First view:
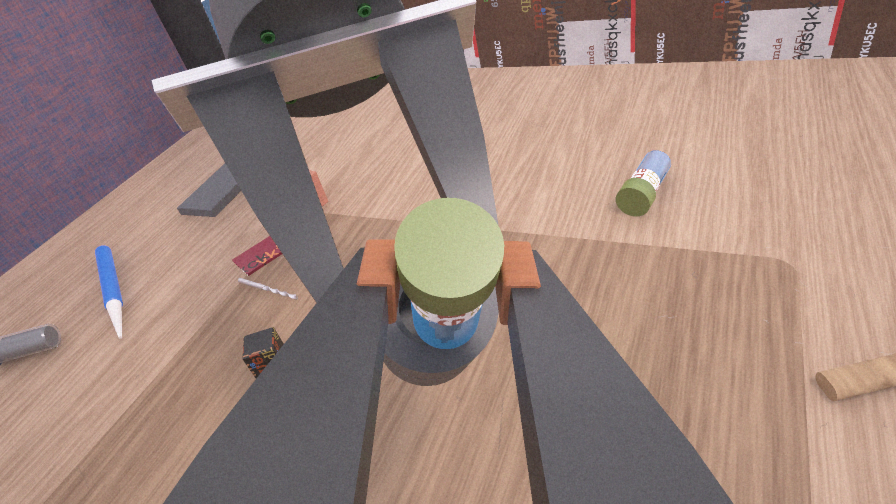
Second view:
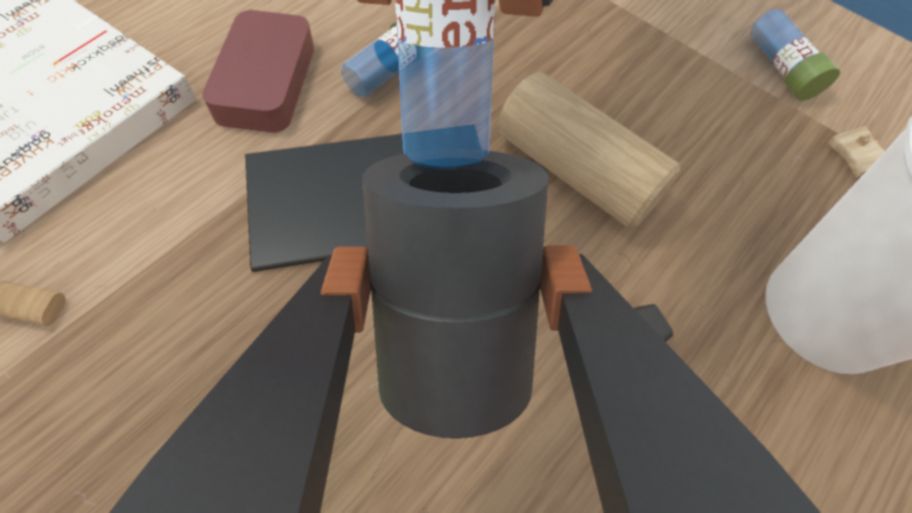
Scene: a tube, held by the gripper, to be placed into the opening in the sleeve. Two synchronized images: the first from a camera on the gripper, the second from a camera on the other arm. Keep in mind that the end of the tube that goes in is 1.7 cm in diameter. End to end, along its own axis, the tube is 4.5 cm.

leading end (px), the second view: (446, 153)
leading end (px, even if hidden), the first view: (445, 317)
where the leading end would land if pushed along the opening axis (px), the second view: (446, 166)
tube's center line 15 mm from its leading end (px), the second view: (445, 76)
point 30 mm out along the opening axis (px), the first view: (437, 276)
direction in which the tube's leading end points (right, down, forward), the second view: [0.00, 0.83, 0.55]
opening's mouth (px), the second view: (455, 173)
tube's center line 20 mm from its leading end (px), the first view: (447, 292)
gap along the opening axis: 2.7 mm
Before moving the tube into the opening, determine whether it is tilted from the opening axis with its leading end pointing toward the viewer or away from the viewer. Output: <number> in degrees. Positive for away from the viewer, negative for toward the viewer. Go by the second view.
7
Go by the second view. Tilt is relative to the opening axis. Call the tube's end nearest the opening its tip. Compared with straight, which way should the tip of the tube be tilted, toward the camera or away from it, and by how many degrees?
Toward the camera, 7°
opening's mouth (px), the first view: (432, 305)
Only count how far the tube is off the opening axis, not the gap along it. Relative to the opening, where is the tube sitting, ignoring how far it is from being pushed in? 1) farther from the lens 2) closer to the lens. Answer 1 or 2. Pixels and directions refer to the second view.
1
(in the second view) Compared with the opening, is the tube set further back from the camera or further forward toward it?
Further back
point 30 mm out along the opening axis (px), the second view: (455, 3)
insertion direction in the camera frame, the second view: [0.00, 0.89, 0.45]
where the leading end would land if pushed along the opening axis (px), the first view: (445, 319)
